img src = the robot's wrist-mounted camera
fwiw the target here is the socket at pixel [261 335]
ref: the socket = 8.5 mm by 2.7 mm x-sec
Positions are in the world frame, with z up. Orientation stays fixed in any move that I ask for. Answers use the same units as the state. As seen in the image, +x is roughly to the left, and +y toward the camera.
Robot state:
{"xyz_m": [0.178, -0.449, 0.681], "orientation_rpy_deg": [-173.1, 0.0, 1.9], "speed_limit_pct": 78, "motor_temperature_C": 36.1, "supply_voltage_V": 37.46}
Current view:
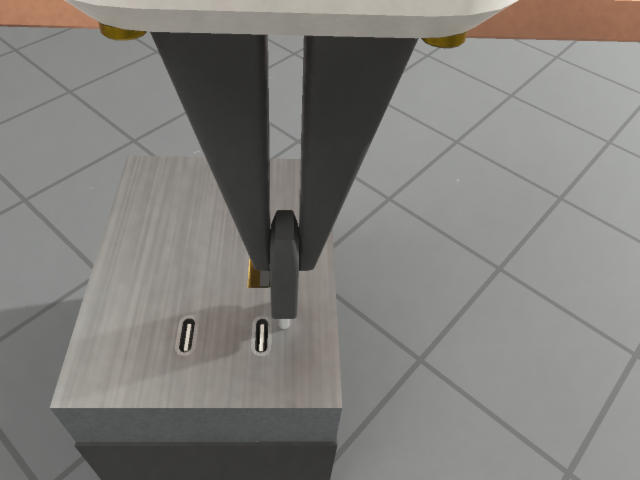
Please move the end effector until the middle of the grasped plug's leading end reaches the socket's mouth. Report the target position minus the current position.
[0.005, 0.006, 0.000]
